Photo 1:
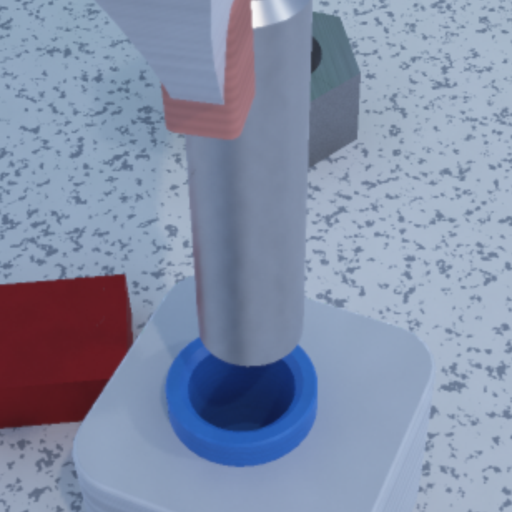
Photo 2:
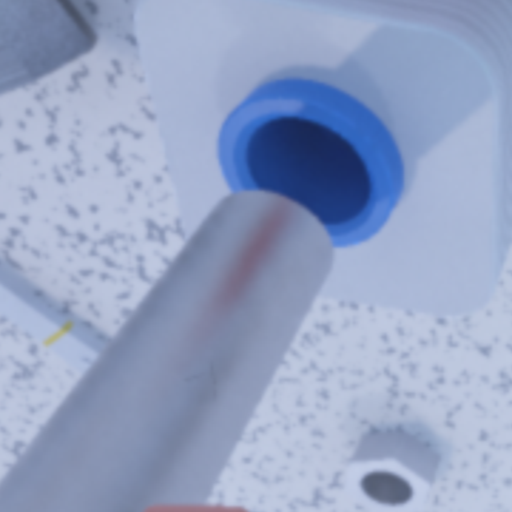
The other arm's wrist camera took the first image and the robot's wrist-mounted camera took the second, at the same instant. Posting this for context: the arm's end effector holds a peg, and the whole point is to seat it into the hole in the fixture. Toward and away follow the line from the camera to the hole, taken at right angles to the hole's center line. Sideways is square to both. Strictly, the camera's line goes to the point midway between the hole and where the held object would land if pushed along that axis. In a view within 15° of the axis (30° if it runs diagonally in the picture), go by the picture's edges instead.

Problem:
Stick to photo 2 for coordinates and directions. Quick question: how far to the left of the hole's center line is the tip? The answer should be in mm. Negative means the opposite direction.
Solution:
-1.4

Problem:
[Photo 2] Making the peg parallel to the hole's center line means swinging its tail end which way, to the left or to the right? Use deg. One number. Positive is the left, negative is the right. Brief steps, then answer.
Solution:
Tip at (277, 234)
30 mm back along its center line: (181, 382)
If it were straight, that would be at (170, 381)
The difference has a component of 9.6 px to the right
At about 10.33 px/mm, that's 9.6 / 10.33 = 0.9 mm
Its tail end leans asin(0.9 / 30) = 2° that way, so its tip points to the left
=> +2

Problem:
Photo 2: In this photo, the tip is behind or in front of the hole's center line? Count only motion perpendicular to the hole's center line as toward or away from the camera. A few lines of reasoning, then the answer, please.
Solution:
Photo 2: tip at (277, 234), hole at (306, 177)
Photo 1: tip at (251, 334), hole at (241, 382)
Let g be the gap along the axis, d the offset away from photo 2's camera, and s the offset to the right in photo 2
s ≈ 1.4 mm
In photo 2 it looks 8.5 mm out along the axis: 0.61 g + 0.8 d - 0.01 s = 8.5
In photo 1 it looks 7.1 mm out along the axis: 0.6 g - 0.69 d + 0.39 s = 7.1
Solving: g = 12.3 mm, d = 1.2 mm
=> behind
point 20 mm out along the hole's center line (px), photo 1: (236, 299)
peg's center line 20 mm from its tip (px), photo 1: (249, 238)
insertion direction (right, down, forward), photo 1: [0.03, 0.65, 0.76]
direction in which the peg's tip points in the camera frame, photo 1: [0.01, 0.68, 0.74]
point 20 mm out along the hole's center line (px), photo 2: (248, 254)
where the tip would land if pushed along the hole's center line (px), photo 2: (310, 189)
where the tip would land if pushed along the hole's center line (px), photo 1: (253, 383)

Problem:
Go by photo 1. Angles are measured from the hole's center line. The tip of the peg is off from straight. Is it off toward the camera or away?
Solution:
toward

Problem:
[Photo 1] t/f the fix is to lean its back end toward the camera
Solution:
true
